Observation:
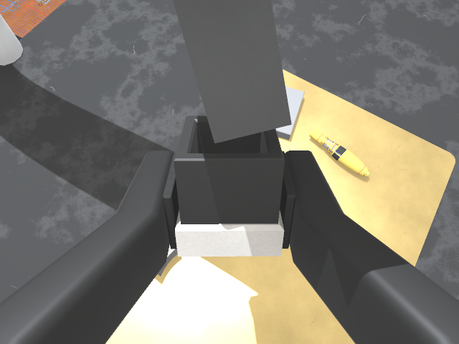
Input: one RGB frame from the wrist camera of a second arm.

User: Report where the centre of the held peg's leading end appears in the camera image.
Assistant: (249, 121)
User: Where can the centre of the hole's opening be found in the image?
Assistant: (229, 134)
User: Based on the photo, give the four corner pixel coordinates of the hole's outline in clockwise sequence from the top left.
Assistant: (196, 120), (261, 119), (268, 151), (189, 152)
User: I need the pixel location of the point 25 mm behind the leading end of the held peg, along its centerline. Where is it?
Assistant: (224, 14)
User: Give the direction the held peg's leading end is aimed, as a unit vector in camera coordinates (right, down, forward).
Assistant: [0.24, 0.86, 0.46]
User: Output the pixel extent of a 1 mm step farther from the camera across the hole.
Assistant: 1.7
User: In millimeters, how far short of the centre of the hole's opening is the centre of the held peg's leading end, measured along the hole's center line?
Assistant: 5 mm
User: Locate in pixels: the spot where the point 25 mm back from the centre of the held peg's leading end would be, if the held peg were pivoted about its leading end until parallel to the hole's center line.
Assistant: (252, 10)
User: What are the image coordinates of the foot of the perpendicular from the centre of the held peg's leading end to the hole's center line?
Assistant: (229, 116)
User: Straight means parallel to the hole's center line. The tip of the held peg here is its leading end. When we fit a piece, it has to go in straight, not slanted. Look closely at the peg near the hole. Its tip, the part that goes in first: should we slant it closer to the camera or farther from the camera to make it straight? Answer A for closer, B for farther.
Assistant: B
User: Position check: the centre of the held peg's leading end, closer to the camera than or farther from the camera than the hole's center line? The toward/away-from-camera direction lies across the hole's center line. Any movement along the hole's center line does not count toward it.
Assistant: Closer
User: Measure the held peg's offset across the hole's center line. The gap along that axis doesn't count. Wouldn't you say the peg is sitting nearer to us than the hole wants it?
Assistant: Yes
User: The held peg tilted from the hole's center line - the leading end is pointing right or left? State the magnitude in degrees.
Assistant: Right, 14°
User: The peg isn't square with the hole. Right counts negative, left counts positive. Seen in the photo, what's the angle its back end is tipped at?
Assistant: 14°
